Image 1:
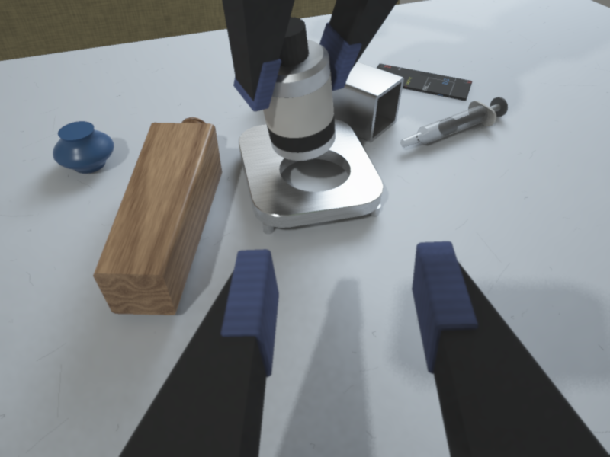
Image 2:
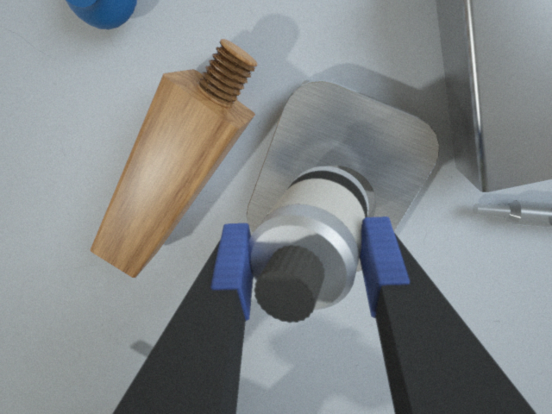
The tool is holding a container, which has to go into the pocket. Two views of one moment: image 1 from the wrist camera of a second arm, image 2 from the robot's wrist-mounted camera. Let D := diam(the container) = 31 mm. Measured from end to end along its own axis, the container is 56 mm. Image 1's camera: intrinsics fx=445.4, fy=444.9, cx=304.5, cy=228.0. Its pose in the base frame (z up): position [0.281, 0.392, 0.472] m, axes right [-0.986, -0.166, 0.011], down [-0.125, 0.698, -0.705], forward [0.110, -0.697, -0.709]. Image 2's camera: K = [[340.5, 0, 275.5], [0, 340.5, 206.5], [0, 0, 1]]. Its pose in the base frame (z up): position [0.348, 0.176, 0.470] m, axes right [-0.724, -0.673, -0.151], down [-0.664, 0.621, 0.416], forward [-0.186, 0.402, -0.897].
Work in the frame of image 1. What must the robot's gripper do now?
Tilt the container's tail end 8° right and 6° to the far side, pivoting on its leading end. Move the container 5.9 mm right and 4.0 mm to the near side. Then push it straight in.
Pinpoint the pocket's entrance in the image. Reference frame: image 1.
(315,168)
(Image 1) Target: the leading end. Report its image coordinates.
(303,141)
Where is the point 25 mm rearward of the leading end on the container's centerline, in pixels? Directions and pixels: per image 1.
(296,97)
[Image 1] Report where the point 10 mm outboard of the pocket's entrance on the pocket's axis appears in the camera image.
(315,151)
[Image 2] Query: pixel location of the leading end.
(327,203)
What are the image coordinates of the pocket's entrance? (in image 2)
(332,205)
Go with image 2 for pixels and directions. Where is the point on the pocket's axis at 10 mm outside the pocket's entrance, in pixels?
(332,215)
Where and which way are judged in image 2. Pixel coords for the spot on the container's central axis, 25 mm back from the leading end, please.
(312,234)
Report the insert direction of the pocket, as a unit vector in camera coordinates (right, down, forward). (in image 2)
[0.15, -0.42, 0.90]
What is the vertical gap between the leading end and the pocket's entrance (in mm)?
13.0
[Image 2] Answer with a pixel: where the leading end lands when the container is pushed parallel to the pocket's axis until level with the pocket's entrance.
(327,190)
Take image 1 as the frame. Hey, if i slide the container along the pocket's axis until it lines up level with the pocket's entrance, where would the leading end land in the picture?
(303,163)
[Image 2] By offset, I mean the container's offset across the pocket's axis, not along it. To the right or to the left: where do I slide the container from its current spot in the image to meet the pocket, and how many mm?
To the right, 2.2 mm
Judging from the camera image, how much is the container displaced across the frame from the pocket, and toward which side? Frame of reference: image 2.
2.2 mm toward the left
